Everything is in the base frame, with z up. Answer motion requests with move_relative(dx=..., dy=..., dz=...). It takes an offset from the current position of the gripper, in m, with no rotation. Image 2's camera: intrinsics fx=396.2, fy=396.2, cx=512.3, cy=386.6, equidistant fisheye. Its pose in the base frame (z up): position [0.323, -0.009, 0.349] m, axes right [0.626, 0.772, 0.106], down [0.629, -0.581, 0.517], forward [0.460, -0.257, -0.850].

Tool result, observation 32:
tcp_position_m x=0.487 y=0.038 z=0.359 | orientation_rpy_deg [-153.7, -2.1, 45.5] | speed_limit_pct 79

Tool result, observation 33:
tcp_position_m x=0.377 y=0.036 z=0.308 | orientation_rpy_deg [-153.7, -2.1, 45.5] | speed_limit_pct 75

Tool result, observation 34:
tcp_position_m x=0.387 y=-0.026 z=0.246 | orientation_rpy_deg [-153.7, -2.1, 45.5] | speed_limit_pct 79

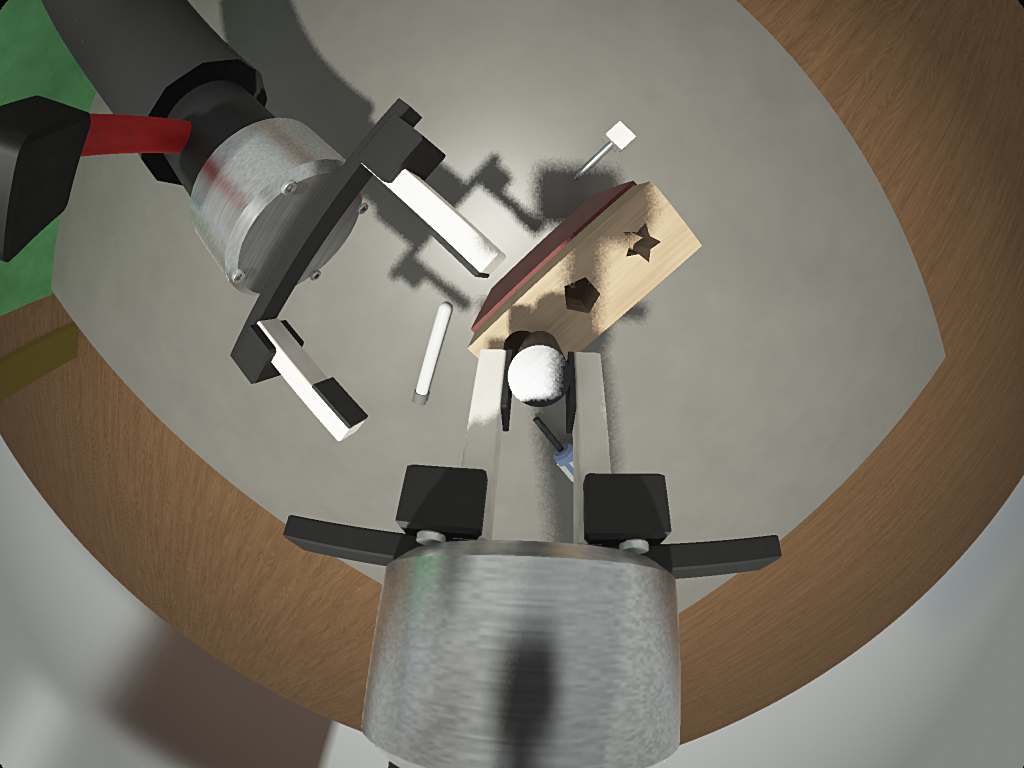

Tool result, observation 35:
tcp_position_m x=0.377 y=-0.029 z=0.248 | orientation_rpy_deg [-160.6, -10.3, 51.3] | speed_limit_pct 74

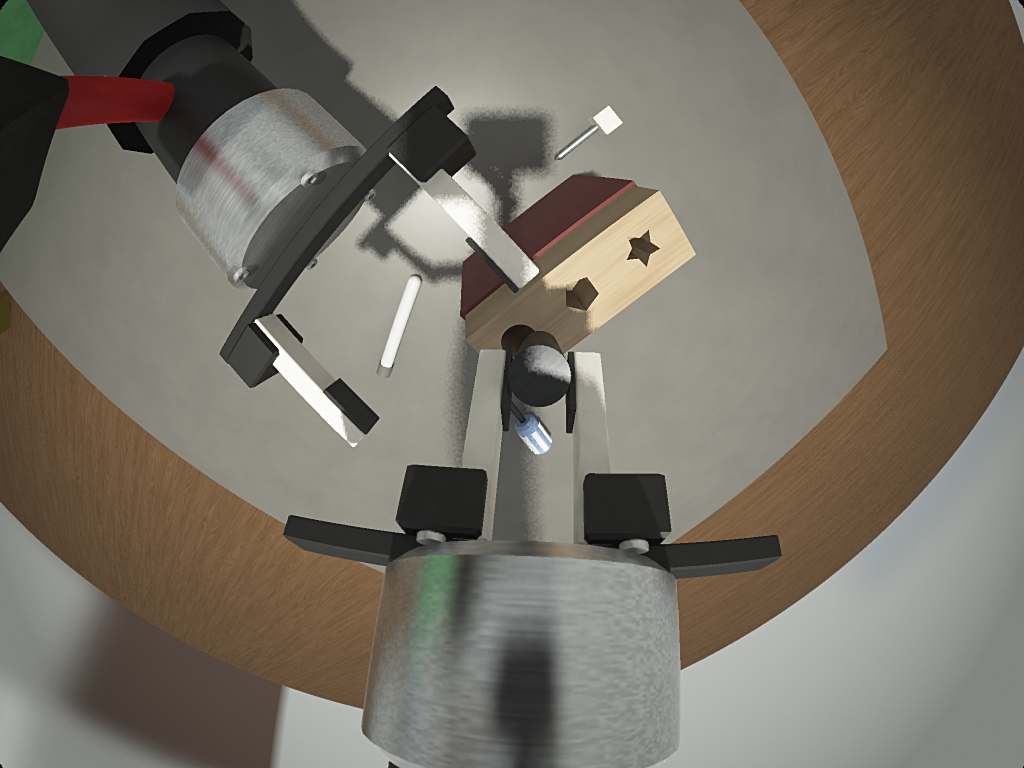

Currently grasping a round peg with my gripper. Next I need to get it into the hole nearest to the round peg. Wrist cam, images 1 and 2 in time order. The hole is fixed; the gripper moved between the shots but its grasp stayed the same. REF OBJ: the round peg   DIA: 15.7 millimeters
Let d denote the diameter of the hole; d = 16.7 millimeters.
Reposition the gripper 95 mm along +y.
move_relative(dx=0.000, dy=0.095, dz=0.000)
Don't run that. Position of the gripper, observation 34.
x=0.387 y=-0.026 z=0.246
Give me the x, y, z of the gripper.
x=0.377 y=-0.029 z=0.248
